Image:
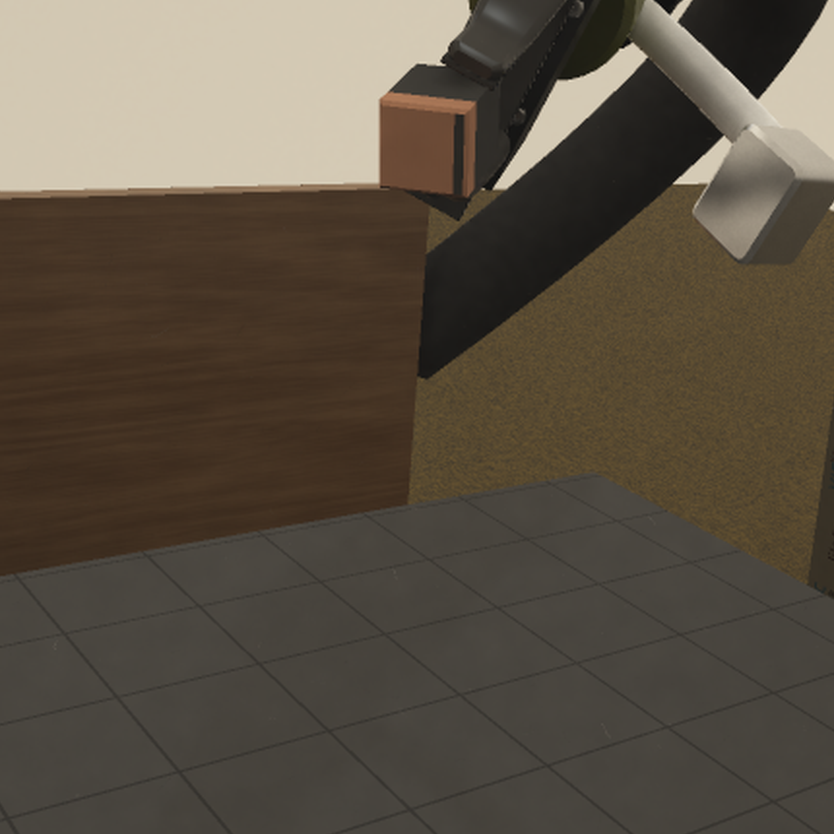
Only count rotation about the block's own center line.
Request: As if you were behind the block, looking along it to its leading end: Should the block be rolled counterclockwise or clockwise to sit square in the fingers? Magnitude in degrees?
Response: 24° counterclockwise
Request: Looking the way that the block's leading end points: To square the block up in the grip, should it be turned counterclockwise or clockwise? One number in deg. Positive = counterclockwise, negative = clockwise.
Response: 24
